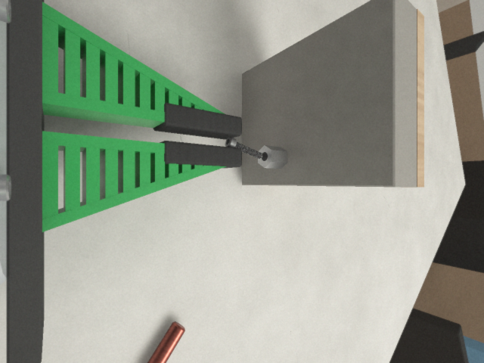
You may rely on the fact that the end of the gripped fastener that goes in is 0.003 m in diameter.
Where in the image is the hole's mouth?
(264, 156)

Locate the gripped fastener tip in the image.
(260, 156)

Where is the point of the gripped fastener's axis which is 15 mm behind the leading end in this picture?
(232, 143)

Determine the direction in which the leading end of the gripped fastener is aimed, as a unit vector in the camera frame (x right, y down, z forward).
[0.80, 0.27, 0.53]

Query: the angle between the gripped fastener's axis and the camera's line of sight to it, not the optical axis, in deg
55°

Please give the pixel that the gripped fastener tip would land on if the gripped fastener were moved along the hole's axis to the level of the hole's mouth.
(264, 156)

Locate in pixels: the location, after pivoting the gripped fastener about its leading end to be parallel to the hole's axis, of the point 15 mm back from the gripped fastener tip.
(232, 153)

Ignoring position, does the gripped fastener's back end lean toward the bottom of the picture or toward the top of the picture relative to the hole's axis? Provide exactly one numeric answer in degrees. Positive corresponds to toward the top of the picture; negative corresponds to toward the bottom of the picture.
15

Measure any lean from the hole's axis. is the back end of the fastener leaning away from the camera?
yes

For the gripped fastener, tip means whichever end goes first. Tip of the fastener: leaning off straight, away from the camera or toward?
Toward
